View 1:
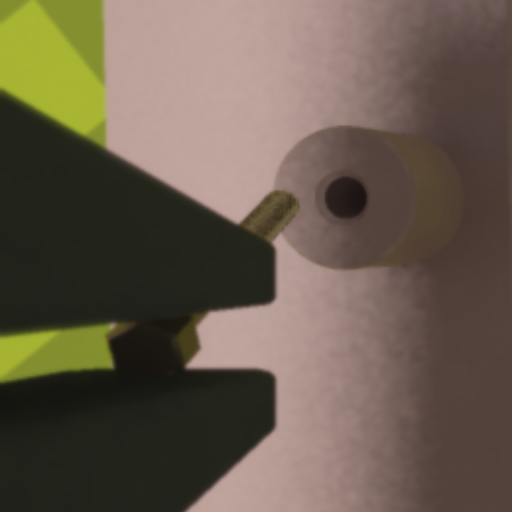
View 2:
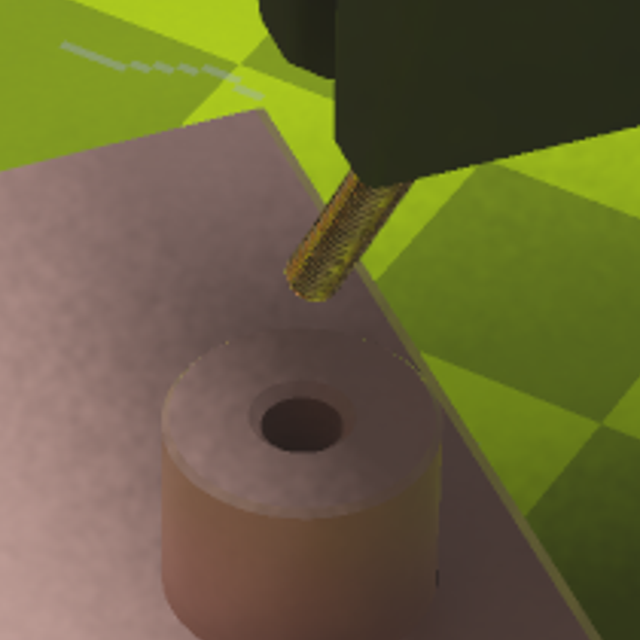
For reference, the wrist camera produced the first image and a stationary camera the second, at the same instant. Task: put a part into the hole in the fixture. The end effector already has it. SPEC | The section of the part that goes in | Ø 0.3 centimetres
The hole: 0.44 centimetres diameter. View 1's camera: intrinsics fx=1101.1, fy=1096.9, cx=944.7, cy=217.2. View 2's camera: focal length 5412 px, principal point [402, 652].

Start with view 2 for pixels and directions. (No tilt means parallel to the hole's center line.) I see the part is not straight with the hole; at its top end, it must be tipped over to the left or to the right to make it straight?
It must be tipped to the left.

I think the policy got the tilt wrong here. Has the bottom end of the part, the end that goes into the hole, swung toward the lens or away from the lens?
away

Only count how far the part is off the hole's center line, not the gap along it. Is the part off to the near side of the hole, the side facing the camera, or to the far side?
near

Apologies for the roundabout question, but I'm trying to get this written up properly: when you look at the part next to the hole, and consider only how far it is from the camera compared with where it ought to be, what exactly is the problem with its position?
It's too close to the camera
